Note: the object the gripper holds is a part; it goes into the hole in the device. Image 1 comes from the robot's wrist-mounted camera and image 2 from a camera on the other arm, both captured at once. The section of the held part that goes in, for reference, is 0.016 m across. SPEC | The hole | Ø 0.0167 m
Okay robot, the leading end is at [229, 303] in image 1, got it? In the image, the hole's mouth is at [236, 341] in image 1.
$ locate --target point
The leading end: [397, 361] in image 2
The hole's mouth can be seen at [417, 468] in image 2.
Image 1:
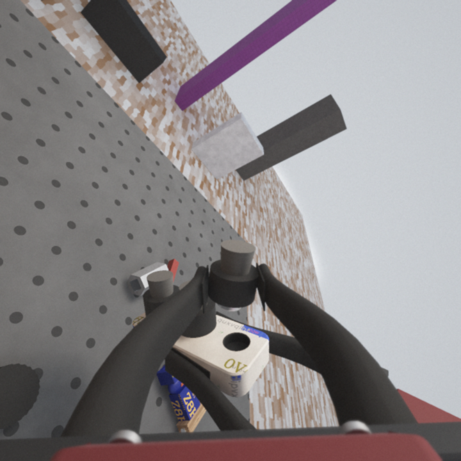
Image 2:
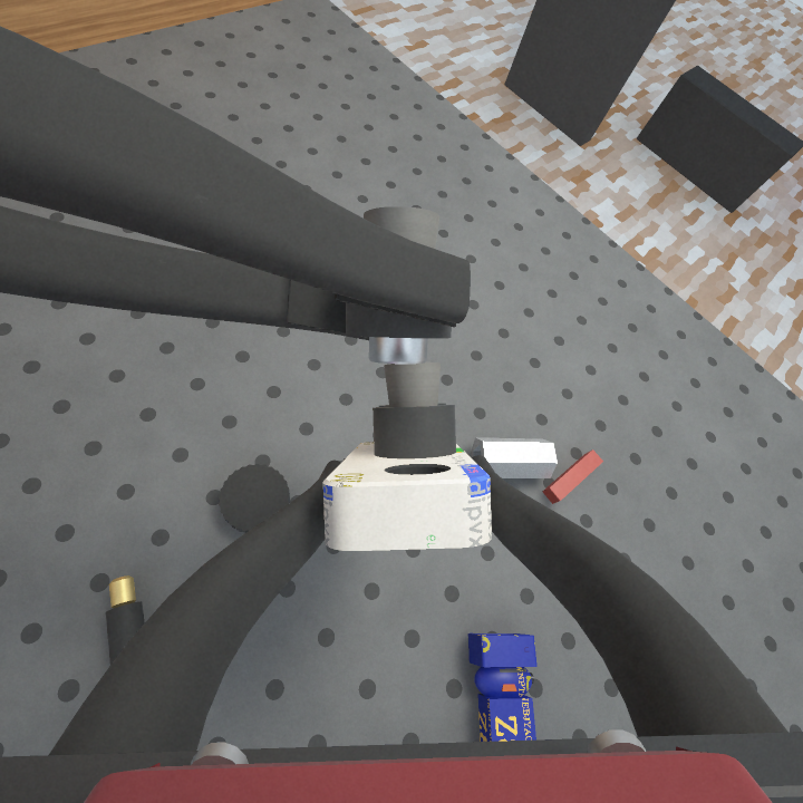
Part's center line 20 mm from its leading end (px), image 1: [234, 274]
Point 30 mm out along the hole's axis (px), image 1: [234, 300]
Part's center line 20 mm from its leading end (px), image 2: [399, 286]
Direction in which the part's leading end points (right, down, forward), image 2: [-0.03, 0.98, 0.17]
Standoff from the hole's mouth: 29.6 mm
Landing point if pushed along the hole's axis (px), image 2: [401, 468]
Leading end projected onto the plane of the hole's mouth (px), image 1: [231, 344]

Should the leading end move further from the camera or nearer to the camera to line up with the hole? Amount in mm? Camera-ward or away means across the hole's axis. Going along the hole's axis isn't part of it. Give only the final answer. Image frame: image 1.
3.1 mm further

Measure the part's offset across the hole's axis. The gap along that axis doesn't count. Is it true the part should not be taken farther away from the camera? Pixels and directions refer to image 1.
No

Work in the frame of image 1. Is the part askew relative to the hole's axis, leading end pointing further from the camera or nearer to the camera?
Further

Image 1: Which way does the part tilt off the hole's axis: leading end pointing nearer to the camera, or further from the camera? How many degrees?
2° further

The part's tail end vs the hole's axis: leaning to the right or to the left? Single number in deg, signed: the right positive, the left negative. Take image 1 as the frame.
10

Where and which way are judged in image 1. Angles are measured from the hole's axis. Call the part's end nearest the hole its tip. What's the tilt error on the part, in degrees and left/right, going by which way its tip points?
10° left
